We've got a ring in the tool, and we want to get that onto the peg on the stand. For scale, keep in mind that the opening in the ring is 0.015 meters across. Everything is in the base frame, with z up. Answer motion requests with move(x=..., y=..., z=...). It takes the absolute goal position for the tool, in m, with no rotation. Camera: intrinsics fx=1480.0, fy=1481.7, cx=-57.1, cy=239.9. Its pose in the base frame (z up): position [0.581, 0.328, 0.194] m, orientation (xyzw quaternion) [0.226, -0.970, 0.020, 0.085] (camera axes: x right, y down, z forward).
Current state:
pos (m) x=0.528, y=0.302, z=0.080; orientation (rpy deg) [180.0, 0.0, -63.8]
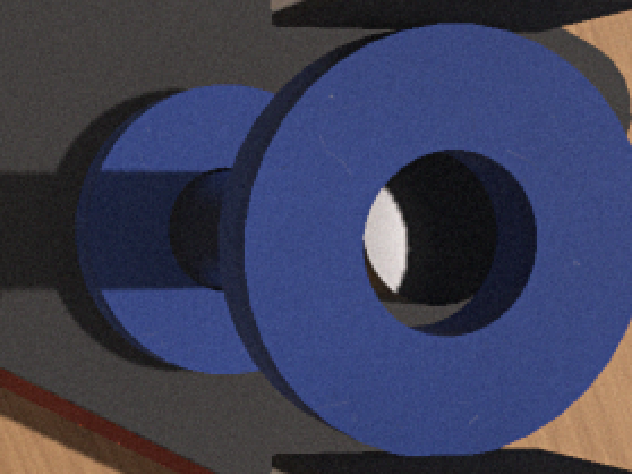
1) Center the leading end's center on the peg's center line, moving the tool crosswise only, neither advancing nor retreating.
move(x=0.525, y=0.299, z=0.080)
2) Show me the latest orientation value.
[180.0, 0.0, -63.8]
